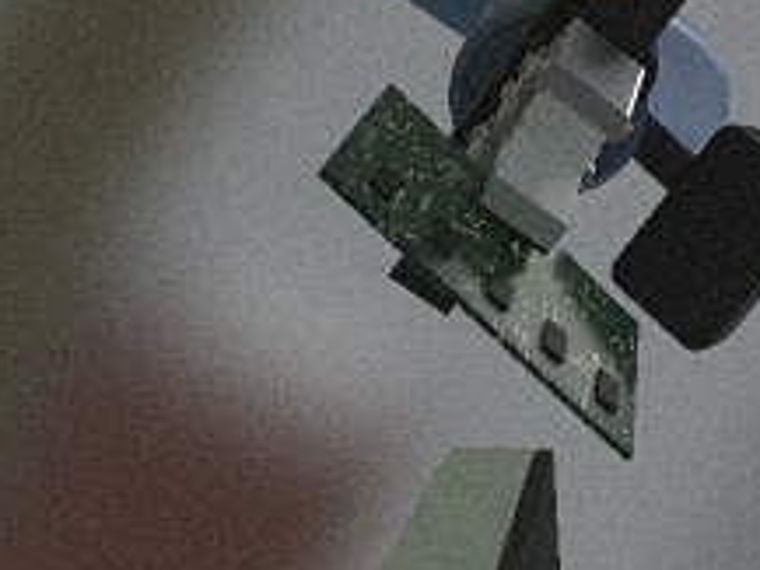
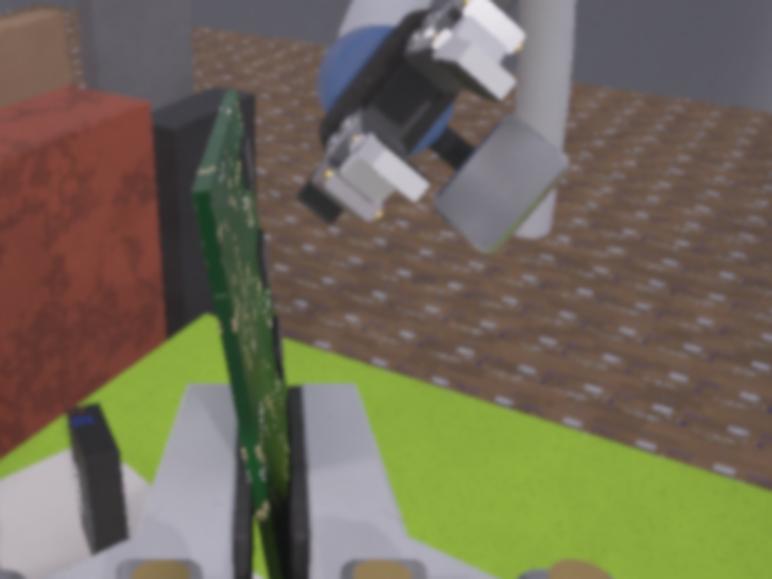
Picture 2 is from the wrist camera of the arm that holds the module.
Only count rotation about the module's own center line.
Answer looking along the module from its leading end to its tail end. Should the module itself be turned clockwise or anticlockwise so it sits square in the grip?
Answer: Anticlockwise
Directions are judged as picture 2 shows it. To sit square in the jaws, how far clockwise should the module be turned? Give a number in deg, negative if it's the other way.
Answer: 9
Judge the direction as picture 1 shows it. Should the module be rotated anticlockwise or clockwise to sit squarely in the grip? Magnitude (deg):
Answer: 9 degrees anticlockwise
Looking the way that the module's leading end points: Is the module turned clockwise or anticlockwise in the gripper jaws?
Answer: Anticlockwise
